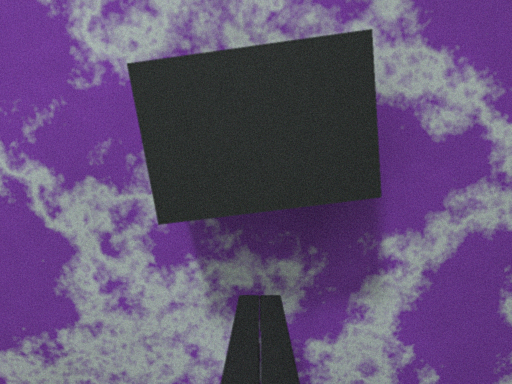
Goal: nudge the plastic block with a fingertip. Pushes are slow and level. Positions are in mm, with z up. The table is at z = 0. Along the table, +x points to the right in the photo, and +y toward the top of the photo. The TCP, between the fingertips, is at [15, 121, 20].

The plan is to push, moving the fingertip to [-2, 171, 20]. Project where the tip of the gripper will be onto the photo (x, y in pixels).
[209, 181]

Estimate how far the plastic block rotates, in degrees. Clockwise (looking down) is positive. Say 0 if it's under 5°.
21

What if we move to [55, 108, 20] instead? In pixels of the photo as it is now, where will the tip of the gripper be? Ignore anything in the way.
[367, 351]

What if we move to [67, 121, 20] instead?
[402, 319]

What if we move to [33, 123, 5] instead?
[303, 292]
